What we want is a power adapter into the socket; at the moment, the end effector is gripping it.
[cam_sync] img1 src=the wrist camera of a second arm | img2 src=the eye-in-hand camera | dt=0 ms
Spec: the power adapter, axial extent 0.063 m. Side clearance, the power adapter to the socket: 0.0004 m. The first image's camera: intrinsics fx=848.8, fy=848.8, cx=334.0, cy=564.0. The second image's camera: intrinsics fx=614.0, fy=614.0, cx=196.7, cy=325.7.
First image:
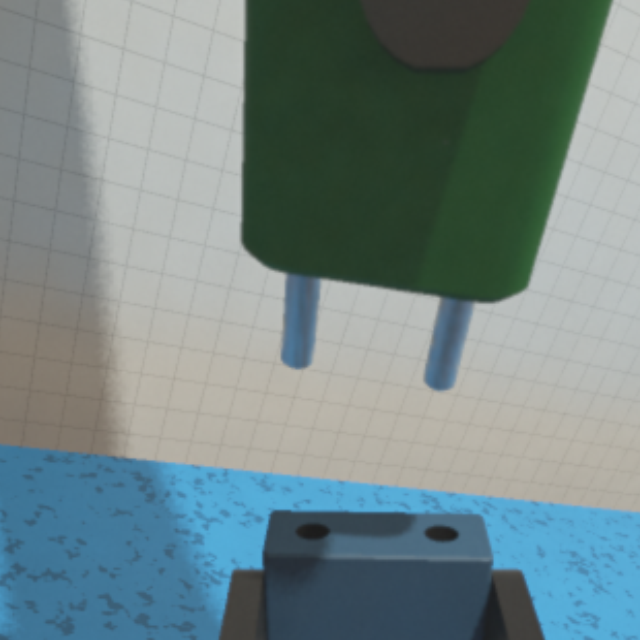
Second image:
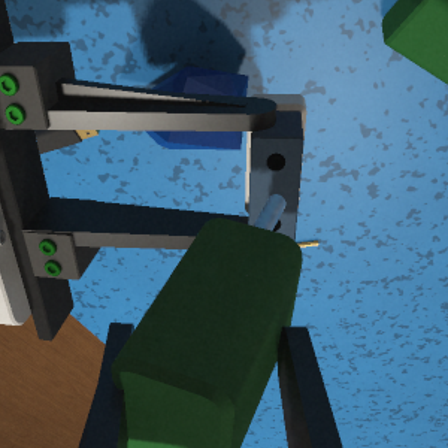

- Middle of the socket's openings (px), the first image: (377, 532)
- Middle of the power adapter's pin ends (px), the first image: (367, 372)
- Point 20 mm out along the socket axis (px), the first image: (381, 403)
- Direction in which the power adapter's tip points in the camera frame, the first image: [-0.10, 0.66, 0.74]
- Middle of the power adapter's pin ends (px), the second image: (273, 233)
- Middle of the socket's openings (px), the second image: (274, 194)
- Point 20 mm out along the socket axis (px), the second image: (274, 231)
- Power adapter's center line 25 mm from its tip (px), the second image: (239, 298)
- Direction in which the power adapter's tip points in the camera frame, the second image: [0.38, -0.67, 0.64]
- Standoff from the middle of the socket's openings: 2.4 cm
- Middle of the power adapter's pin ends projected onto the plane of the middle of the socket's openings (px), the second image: (273, 187)
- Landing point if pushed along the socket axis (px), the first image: (363, 533)
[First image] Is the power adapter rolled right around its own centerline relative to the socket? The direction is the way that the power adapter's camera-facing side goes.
No
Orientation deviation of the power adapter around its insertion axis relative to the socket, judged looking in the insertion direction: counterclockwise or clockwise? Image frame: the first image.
clockwise
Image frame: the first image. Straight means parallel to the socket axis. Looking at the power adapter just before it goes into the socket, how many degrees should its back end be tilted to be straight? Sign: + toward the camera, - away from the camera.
-17°
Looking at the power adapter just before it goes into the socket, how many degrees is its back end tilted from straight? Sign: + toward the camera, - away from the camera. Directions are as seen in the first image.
+17°
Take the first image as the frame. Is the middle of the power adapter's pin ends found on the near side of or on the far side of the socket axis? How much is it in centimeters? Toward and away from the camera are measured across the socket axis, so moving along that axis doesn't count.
0.0 cm
